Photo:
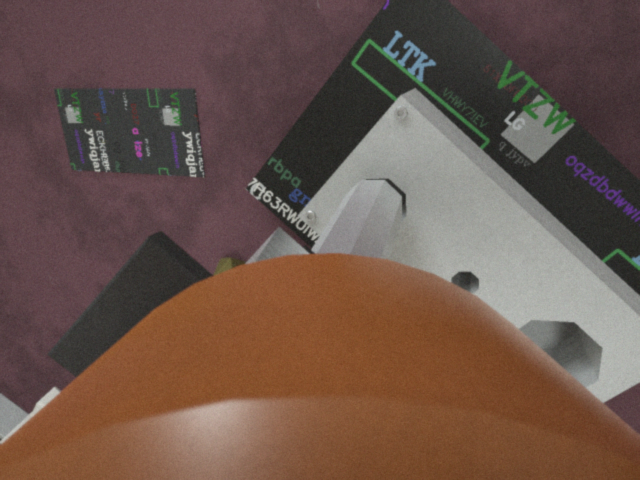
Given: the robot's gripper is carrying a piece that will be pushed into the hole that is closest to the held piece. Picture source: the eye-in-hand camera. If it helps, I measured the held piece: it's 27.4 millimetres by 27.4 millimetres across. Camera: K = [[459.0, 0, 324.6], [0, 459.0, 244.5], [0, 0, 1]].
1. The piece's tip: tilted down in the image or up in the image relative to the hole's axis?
Up
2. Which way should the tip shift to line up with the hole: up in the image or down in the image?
Down
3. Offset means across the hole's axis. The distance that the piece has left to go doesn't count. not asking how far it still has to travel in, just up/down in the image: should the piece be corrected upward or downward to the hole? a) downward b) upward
a
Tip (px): [373, 206]
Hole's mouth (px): [378, 205]
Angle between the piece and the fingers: 23 degrees
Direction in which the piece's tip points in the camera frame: [0.27, -0.45, 0.85]
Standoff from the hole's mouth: 10.7 mm
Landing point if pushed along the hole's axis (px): [377, 200]
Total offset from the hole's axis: 2.5 mm
